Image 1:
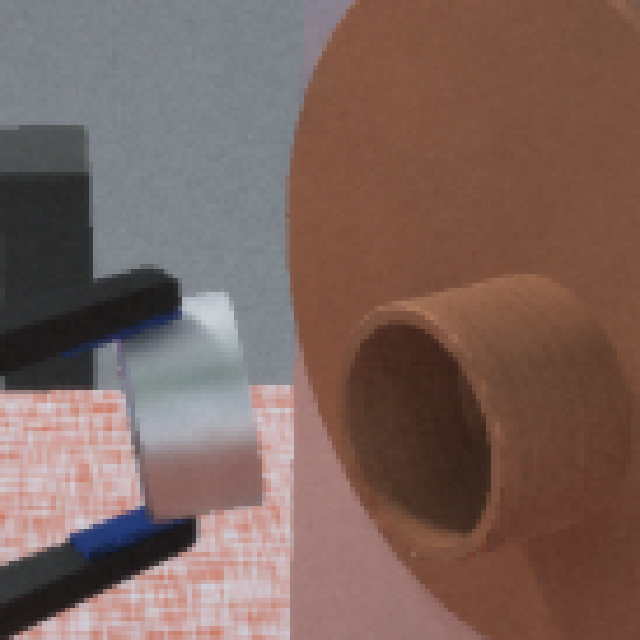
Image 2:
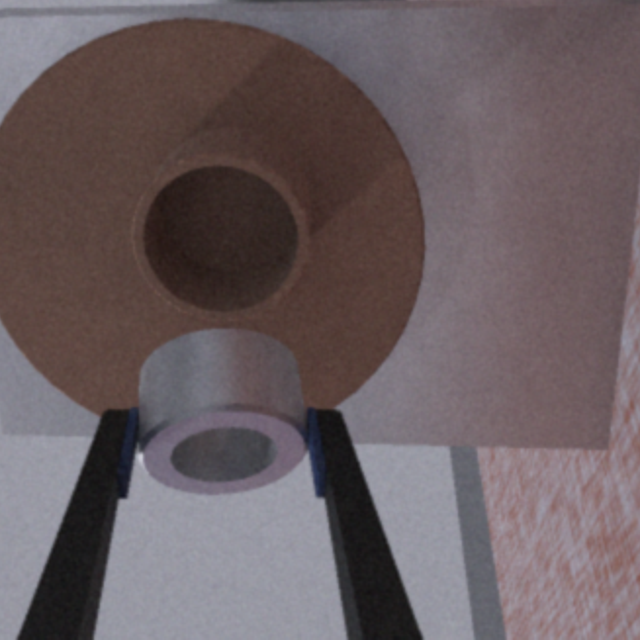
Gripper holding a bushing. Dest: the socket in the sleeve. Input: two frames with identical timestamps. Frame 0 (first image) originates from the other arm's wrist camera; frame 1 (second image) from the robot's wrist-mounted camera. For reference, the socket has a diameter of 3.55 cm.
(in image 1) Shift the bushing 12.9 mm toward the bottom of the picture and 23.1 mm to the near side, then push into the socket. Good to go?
No. Swing the bushing's tail end 5 degrees toward the bottom of the picture and 26 degrees to the near side, pivoting on its leading end. Then make that move, and slide it straight in.
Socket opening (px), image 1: (415, 435)
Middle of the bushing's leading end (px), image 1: (242, 397)
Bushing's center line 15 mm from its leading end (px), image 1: (149, 414)
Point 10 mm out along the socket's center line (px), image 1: (363, 450)
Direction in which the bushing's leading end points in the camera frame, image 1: [0.98, -0.18, 0.05]
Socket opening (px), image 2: (220, 240)
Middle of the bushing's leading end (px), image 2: (219, 377)
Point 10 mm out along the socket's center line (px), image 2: (215, 257)
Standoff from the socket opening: 14.1 mm
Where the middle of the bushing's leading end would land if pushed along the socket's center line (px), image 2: (226, 345)
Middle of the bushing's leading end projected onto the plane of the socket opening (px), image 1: (314, 378)
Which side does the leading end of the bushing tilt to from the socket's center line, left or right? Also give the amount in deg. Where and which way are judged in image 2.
Left, 14 degrees
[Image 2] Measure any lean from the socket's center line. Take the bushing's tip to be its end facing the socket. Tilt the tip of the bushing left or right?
Right
